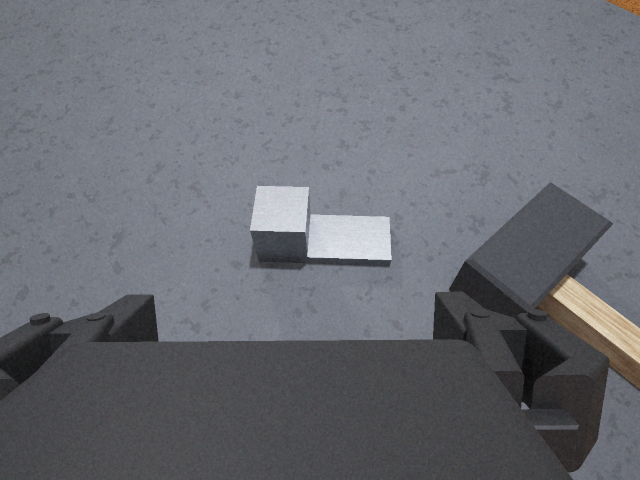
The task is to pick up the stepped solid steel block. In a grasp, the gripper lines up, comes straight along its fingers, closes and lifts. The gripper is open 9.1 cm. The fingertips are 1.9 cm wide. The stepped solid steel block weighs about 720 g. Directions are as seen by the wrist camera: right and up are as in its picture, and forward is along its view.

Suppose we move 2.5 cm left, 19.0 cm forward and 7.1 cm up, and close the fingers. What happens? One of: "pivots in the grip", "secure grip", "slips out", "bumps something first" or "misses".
secure grip

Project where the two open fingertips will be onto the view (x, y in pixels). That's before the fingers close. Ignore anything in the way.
(219, 183) and (336, 182)

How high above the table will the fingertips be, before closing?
3.6 cm
